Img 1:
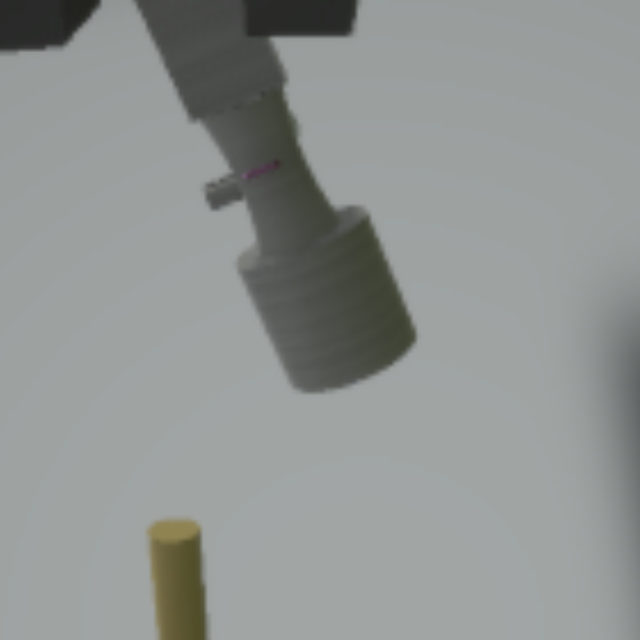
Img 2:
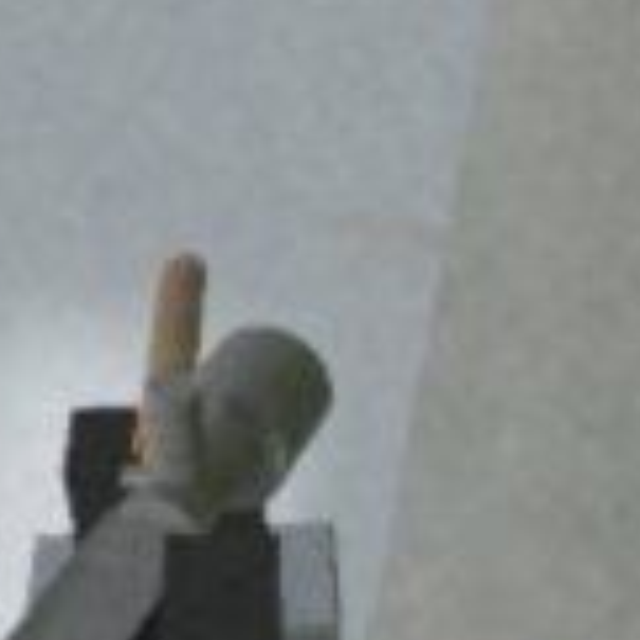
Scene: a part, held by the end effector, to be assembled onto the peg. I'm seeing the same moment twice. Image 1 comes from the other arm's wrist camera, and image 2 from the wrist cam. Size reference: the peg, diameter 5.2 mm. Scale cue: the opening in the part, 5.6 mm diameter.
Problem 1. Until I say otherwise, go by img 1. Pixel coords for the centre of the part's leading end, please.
(353, 359)
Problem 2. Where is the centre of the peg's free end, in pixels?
(173, 529)
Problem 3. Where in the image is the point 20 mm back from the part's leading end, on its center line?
(284, 199)
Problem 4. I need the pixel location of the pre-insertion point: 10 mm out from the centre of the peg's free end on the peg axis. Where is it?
(166, 432)
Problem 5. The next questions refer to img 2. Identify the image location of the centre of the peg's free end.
(150, 544)
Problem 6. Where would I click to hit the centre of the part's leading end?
(270, 382)
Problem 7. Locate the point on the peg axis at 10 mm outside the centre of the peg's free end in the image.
(145, 587)
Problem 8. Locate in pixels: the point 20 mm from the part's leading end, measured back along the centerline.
(203, 472)
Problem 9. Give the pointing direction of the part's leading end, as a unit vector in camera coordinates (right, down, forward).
[0.36, -0.53, 0.77]
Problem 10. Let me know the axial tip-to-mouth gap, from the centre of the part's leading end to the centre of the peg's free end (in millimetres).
8.0
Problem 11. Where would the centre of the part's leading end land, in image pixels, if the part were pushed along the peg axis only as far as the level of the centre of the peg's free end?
(270, 353)
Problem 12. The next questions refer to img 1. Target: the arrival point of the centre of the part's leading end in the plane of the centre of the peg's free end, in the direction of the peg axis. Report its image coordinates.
(354, 425)
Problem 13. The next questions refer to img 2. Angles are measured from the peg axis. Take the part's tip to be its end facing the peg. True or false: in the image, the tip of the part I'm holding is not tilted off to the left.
True
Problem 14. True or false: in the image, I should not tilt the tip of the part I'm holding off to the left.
False
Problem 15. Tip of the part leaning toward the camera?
Yes
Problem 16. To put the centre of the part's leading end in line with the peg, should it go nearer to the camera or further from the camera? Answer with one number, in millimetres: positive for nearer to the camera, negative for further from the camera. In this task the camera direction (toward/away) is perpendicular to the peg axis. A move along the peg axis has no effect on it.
-28.8
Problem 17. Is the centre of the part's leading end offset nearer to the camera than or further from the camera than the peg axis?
Nearer
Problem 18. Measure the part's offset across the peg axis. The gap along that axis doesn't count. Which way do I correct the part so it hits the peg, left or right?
left
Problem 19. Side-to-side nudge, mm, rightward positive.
-13.6 mm
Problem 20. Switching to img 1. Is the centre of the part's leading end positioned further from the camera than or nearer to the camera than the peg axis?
Further
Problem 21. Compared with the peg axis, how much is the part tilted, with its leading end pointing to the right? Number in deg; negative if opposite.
21.7
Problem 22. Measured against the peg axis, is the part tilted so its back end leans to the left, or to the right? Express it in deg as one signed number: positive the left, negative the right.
21.7
